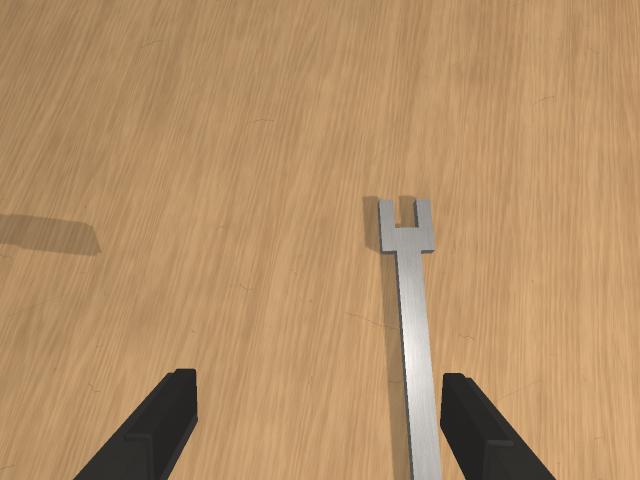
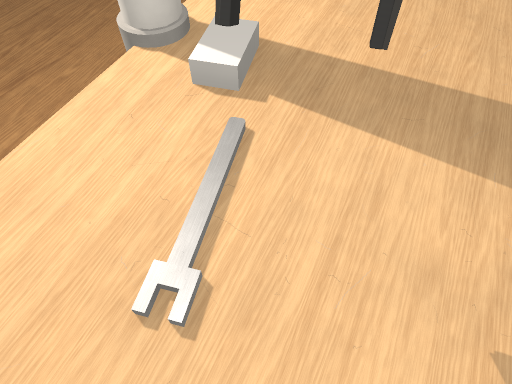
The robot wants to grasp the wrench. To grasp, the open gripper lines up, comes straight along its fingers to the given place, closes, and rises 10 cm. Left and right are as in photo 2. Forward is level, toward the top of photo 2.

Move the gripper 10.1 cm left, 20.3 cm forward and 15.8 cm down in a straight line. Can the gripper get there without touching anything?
No.
